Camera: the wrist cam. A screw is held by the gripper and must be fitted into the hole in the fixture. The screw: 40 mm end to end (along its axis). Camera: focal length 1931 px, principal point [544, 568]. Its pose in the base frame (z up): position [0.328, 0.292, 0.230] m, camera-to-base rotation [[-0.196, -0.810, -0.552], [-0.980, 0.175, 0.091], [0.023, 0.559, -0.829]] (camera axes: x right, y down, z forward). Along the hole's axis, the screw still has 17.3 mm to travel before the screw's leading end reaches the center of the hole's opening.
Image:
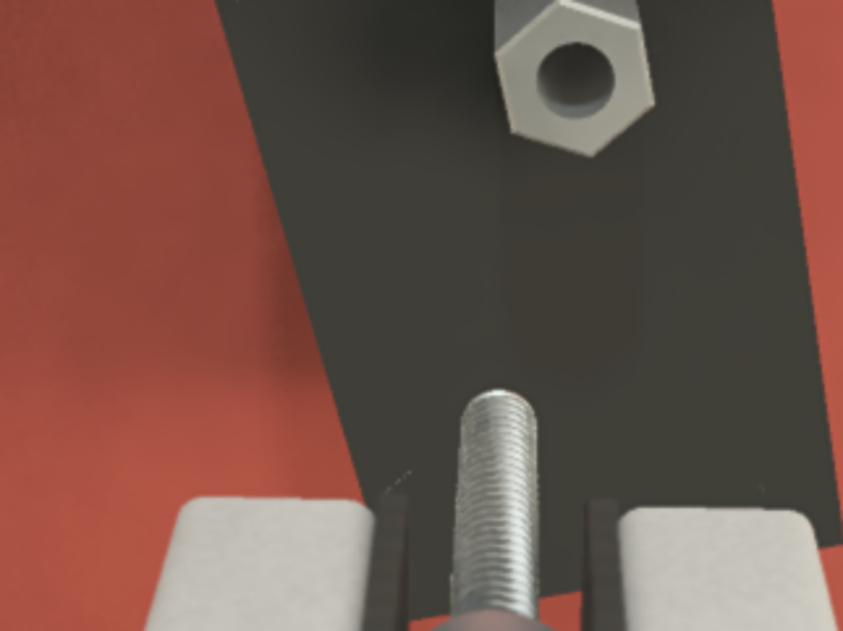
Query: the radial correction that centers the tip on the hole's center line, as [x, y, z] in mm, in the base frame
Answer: [19.5, -10.5, 0.0]

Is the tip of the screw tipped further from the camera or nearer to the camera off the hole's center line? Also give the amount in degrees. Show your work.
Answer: Tip at [498, 422]
20 mm back along its center line: [495, 558]
If it were straight, that would be at [499, 564]
The difference has a component of 6.6 px nearer to the camera
At about 11.96 px/mm, that's 6.6 / 11.96 = 0.6 mm
Its back end leans asin(0.6 / 20) = 2° that way, so its tip points further from the camera
Final answer: Further, 2 degrees

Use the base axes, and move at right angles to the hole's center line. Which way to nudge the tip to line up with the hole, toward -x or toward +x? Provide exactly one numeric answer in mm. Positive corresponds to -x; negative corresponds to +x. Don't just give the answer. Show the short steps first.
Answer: Move to the right ≈ 7.3 mm, along [-0.16, -0.99, 0.00]
Move further from the camera ≈ -20.9 mm, along [-0.99, 0.16, 0.00]
x: 7.3 × -0.16 + -20.9 × -0.99 = 19.5 mm
Final answer: -19.5

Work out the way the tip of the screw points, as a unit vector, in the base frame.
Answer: [-0.03, -0.01, -1.00]

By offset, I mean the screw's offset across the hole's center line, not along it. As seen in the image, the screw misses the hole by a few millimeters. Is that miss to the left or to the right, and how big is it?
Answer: To the left, 7.3 mm

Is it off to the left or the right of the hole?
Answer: left

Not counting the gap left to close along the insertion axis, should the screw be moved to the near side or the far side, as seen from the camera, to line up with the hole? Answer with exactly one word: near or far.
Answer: near

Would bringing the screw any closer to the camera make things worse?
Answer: No
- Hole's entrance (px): [575, 81]
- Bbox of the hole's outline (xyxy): [536, 42, 615, 119]
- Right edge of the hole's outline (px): [615, 79]
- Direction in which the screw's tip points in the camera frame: [-0.01, -0.54, 0.84]
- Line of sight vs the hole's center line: 20 degrees
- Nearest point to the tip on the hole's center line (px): [584, 165]
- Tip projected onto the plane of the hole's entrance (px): [498, 321]
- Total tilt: 2 degrees
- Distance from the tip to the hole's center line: 22.1 mm
